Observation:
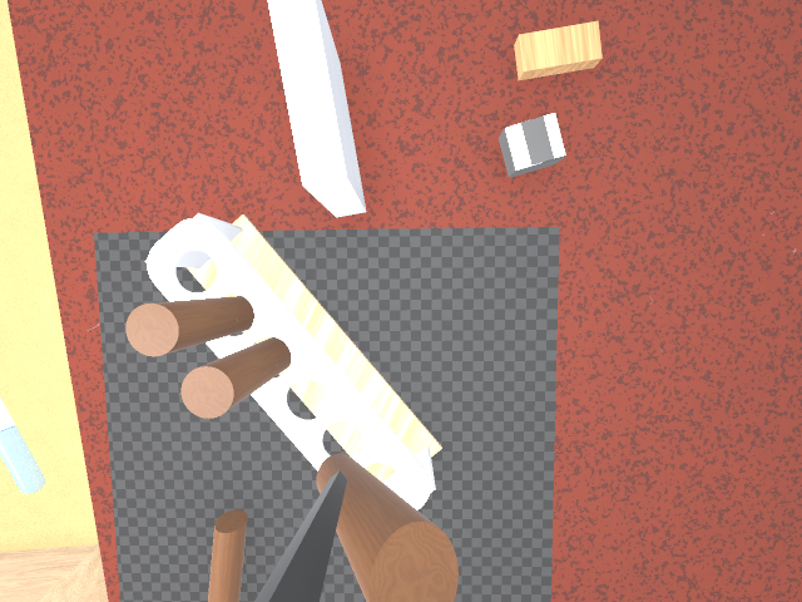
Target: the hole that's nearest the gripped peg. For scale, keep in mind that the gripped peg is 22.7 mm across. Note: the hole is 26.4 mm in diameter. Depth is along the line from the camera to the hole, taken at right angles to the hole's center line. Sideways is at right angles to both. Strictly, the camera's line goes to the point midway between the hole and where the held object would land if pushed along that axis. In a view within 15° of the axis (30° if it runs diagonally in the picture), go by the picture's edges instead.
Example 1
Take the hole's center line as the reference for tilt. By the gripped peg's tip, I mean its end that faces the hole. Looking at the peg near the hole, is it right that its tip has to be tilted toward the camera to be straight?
Yes
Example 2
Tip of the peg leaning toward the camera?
No
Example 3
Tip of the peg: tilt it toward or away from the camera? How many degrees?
Toward, 28°
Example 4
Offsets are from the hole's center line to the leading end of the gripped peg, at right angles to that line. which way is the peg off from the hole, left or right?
right
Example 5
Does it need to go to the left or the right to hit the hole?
left
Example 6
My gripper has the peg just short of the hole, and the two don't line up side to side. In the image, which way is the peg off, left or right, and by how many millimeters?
Right, 4 mm
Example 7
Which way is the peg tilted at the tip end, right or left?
Left
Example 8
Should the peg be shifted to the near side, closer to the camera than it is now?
Yes
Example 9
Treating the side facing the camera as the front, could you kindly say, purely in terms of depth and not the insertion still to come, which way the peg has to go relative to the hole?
Toward the front
